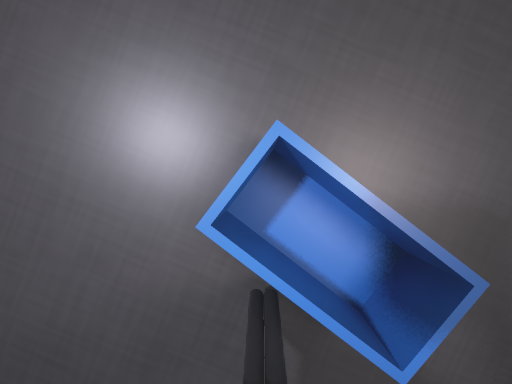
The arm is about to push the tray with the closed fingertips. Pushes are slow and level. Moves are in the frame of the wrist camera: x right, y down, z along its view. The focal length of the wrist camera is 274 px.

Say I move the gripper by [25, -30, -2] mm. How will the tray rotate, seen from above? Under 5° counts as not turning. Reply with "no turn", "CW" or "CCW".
no turn

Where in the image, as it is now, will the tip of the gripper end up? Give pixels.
[315, 246]
